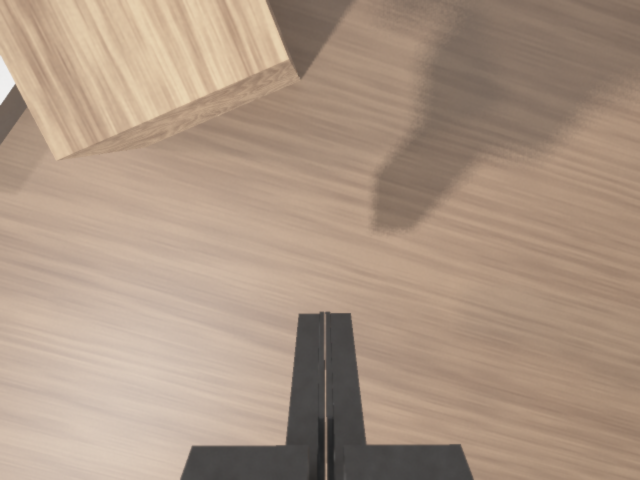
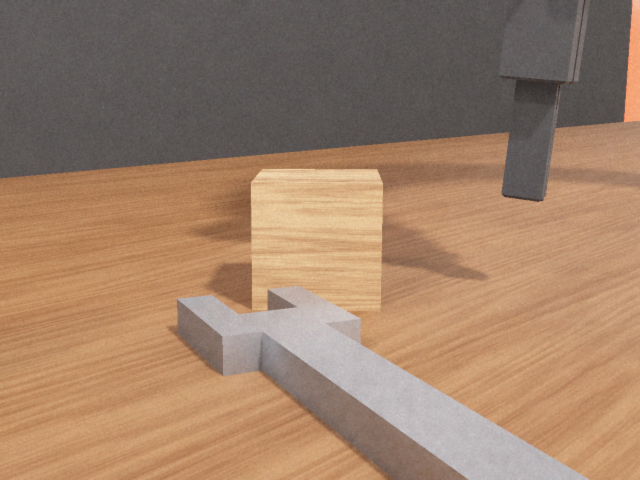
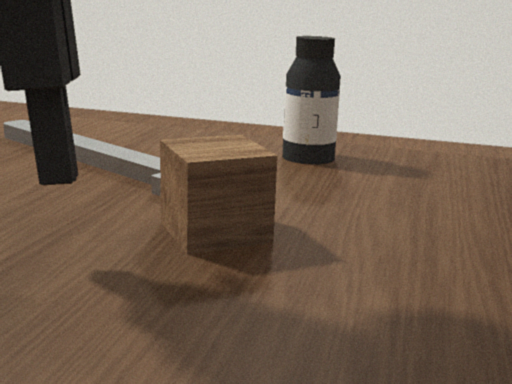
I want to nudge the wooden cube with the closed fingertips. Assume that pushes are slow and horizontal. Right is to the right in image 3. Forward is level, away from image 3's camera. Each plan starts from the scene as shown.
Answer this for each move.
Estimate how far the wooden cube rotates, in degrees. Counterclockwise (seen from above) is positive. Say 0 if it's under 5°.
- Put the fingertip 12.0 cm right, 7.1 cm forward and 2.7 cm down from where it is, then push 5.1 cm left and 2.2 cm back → 28
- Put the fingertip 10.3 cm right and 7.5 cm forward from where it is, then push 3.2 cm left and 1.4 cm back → 26
